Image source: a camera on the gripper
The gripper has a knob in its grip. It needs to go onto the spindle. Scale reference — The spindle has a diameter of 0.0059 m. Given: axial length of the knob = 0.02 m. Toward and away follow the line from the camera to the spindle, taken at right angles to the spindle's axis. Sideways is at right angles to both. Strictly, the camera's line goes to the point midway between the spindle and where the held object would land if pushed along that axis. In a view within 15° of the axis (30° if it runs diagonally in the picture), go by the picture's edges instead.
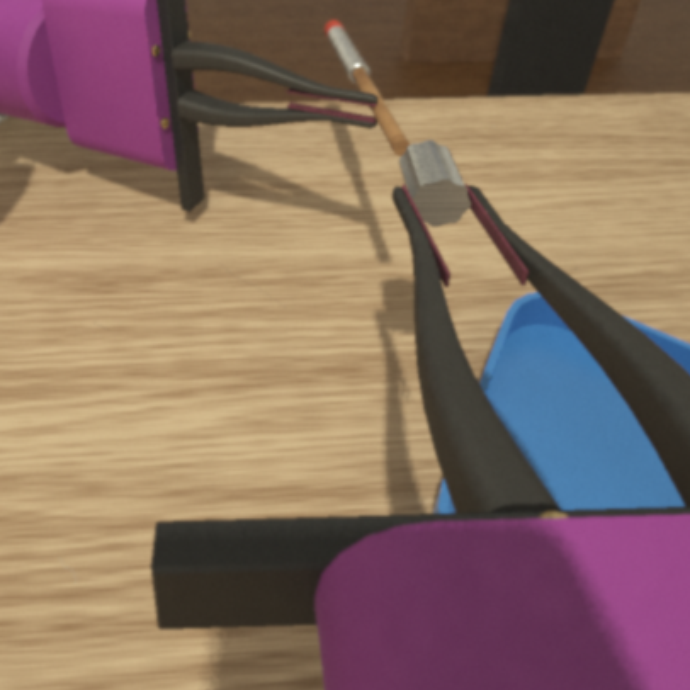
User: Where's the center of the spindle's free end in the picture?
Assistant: [401, 148]
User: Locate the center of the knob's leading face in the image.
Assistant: [425, 162]
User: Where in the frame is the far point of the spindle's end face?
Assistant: [405, 154]
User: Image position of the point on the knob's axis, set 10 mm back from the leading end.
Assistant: [432, 181]
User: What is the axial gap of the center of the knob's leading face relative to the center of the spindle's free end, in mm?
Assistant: 16.2 mm
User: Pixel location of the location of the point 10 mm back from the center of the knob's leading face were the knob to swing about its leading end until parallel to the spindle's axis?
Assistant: [436, 179]
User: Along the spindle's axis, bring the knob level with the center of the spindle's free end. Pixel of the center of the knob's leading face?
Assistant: [409, 137]
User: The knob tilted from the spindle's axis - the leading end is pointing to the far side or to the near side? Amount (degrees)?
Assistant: 0°
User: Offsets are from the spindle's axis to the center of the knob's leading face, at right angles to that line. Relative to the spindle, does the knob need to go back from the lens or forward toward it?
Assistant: Back from the lens, 2.3 mm.
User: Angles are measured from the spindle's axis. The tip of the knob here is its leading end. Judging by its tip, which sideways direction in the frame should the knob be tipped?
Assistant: Left
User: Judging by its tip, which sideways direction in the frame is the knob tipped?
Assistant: Right
